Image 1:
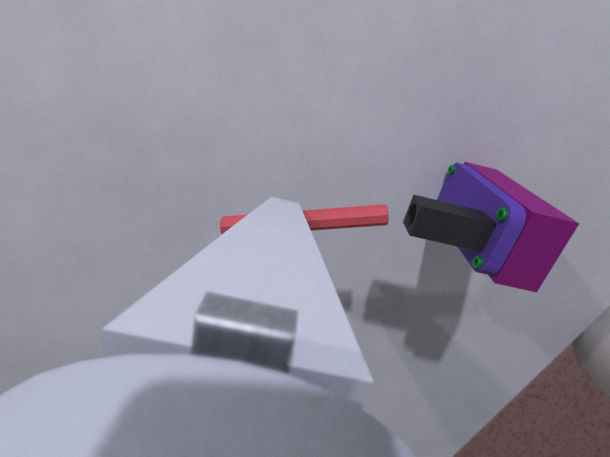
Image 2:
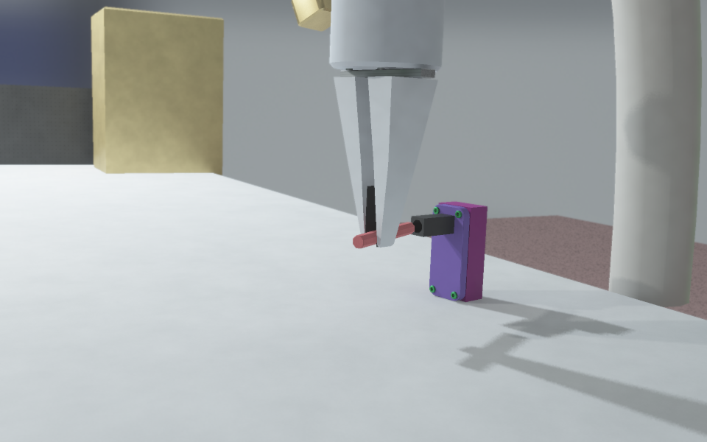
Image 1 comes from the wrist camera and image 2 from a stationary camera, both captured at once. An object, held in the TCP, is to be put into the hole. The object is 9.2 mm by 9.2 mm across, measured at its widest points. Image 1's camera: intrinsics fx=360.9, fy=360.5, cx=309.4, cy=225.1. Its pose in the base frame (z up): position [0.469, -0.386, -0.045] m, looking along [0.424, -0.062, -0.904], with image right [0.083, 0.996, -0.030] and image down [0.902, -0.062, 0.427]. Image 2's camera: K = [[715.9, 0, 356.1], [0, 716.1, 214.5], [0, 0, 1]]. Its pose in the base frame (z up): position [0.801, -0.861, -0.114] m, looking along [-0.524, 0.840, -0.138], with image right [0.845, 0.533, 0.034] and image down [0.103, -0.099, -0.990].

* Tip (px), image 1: (387, 214)
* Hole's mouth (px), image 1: (411, 214)
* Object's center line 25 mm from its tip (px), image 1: (334, 218)
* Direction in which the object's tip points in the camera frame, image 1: [0.99, -0.07, -0.08]
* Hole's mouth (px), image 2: (417, 226)
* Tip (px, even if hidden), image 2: (409, 227)
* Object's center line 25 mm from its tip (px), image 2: (394, 232)
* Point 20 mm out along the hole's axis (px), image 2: (399, 228)
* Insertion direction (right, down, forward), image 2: [0.77, -0.06, 0.64]
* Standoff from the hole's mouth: 11 mm
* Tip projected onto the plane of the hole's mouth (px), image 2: (419, 226)
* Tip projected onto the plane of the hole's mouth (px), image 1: (409, 219)
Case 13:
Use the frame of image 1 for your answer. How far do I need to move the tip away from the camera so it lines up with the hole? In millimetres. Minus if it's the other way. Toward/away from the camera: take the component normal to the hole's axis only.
-1
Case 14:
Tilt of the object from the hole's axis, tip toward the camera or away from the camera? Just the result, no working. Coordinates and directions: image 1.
Toward
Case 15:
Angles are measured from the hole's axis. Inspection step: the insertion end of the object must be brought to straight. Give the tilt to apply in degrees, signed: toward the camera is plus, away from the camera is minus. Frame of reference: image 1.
-7°
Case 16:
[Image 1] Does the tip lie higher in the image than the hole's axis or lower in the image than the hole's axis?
Lower
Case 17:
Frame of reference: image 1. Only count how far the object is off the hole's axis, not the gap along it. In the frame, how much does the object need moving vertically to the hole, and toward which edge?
3 mm, toward the top edge
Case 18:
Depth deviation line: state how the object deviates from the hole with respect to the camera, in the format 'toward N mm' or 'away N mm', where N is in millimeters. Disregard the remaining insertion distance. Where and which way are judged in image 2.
toward 3 mm
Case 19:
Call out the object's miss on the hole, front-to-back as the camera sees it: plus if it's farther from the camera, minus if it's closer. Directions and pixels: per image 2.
-3 mm
